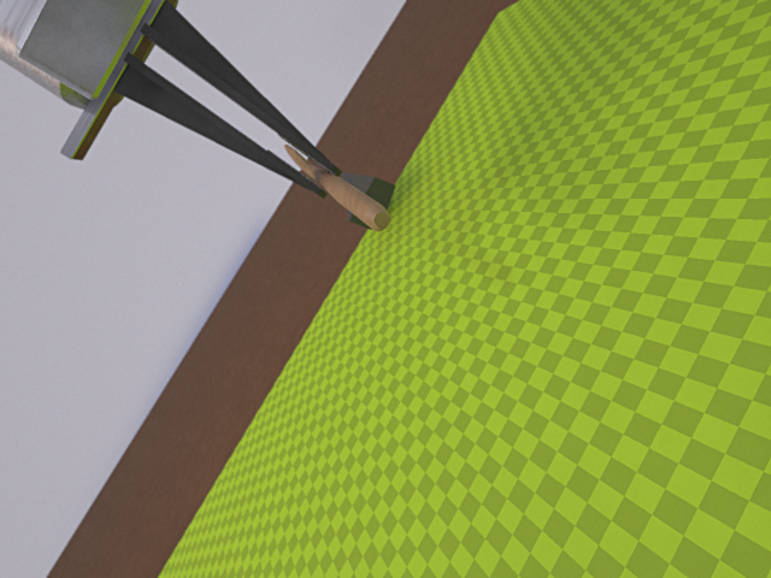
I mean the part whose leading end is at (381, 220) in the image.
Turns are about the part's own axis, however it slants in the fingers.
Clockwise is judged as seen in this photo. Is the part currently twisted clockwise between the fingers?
Yes
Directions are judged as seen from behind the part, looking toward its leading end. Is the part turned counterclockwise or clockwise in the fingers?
Counterclockwise
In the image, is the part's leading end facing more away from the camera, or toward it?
Toward
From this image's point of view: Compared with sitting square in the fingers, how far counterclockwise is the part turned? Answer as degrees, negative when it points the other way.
-12
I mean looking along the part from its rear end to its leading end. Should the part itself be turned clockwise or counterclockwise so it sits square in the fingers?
Clockwise
